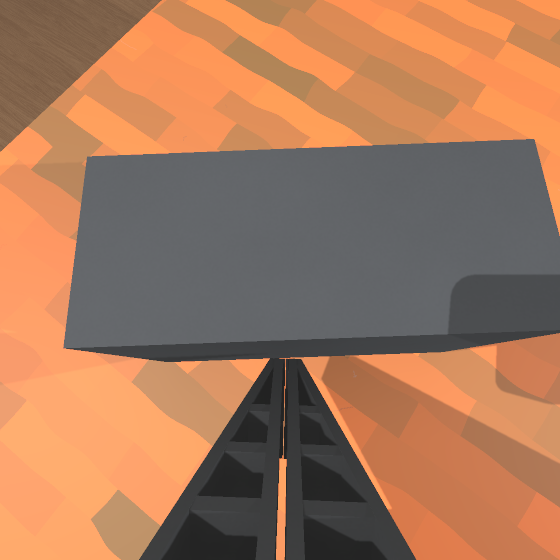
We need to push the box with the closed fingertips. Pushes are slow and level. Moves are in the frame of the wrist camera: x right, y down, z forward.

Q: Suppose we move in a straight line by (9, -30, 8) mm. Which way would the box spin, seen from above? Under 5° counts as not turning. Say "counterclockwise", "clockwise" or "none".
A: none

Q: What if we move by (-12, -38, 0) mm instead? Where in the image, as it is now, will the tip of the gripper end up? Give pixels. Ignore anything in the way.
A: (252, 264)

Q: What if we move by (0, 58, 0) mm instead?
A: (285, 539)

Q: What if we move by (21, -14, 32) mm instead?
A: (332, 322)
